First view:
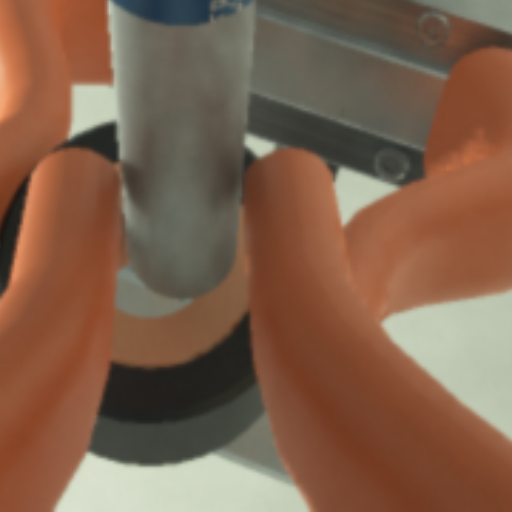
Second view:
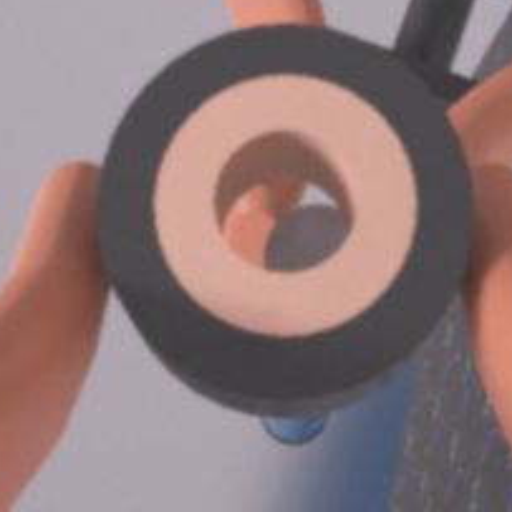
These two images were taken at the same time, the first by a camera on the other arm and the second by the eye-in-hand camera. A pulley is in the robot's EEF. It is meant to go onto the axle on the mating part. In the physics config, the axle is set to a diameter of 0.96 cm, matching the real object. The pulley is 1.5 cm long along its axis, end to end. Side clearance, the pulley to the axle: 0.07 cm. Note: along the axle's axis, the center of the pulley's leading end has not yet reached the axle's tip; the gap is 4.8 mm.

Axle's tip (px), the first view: [182, 245]
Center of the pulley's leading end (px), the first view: [150, 257]
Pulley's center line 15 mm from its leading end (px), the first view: [152, 312]
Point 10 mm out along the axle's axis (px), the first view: [182, 285]
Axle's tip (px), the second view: [317, 257]
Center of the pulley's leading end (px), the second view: [285, 242]
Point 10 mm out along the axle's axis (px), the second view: [321, 232]
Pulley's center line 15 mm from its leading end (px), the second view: [285, 200]
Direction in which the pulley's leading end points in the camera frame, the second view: [-0.01, 0.44, 0.90]
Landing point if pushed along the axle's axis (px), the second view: [284, 253]
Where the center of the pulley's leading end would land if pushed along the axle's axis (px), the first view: [149, 237]
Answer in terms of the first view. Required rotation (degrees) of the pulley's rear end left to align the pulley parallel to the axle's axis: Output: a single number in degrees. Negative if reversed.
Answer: 0
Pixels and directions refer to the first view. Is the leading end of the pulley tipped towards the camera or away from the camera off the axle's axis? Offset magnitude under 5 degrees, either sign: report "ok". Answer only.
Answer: ok
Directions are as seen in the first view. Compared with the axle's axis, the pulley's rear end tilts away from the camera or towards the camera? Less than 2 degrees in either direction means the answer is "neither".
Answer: neither
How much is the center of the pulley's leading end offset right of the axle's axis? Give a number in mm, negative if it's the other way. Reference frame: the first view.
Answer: -2.8
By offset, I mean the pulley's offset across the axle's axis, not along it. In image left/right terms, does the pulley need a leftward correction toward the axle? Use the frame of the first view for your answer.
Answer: No
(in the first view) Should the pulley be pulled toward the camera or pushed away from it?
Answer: pulled
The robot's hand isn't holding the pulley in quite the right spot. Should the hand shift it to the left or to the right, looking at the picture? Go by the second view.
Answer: It should shift it to the right.
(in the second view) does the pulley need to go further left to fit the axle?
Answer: no
